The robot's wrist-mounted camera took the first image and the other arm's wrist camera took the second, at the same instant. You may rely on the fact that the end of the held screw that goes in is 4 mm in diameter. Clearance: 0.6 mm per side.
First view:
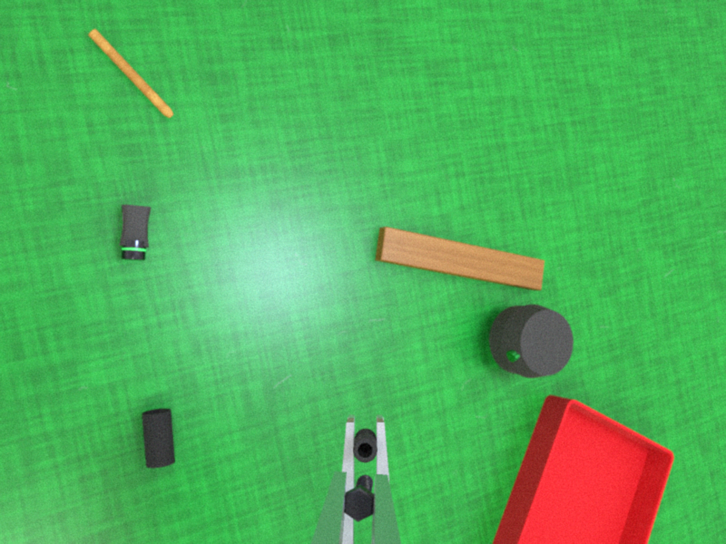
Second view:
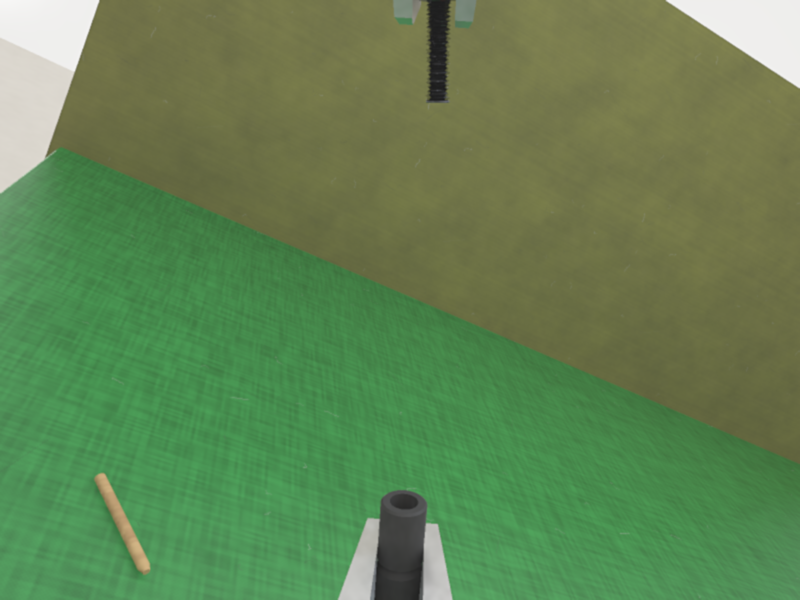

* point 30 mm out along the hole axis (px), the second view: [415, 346]
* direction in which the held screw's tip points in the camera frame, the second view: [0.01, 0.95, 0.30]
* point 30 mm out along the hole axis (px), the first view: [364, 468]
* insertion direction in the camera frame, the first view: [0.01, 0.10, 1.00]
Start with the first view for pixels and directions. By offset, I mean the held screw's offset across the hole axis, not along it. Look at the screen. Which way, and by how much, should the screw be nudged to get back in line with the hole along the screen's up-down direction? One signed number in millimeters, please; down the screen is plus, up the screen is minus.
+5.1 mm
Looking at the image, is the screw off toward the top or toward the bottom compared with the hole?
It's off toward the top of the image.
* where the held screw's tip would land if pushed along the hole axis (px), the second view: [407, 486]
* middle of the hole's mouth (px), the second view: [404, 501]
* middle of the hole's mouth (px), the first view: [365, 450]
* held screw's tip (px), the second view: [437, 102]
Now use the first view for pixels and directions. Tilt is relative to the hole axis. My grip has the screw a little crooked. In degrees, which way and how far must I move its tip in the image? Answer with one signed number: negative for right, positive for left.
4°
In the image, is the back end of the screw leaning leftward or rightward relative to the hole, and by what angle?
Leftward, 4°
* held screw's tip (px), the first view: [365, 482]
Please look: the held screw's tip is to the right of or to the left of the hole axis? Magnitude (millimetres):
0.5 mm right
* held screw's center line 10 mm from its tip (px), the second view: [438, 36]
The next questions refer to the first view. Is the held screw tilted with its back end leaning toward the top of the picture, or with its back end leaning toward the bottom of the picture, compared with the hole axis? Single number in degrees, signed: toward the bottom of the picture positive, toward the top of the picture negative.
+2
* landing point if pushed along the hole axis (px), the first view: [366, 435]
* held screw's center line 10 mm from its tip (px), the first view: [361, 494]
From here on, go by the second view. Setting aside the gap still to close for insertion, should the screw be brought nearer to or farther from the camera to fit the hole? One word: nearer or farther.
nearer
